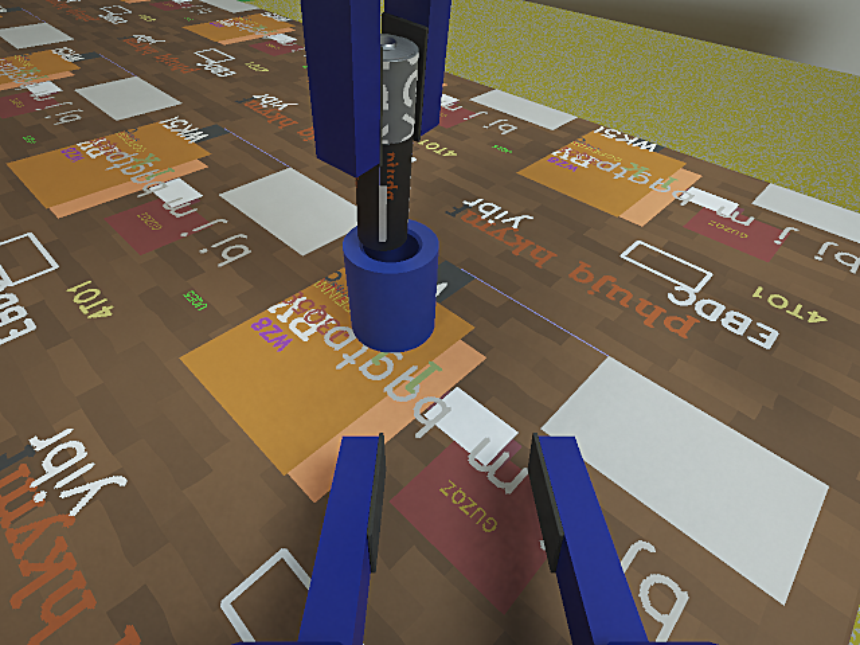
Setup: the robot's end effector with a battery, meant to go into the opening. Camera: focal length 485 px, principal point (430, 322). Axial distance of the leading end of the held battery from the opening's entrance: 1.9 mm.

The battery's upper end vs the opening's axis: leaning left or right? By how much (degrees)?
Right, 3°

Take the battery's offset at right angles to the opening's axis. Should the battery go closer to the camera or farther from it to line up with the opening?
Closer

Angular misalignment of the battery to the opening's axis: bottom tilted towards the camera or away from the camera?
Away

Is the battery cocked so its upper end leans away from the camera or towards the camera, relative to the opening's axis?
Towards
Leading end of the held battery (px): (382, 235)
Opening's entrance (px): (391, 243)
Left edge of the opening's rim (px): (362, 244)
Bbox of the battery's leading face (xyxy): [357, 219, 407, 251]
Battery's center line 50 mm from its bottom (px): (384, 101)
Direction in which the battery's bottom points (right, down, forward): [-0.08, 0.65, 0.76]
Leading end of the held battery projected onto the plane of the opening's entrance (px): (382, 239)
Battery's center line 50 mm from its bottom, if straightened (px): (376, 94)
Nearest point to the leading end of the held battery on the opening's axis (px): (390, 238)
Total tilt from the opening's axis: 6°
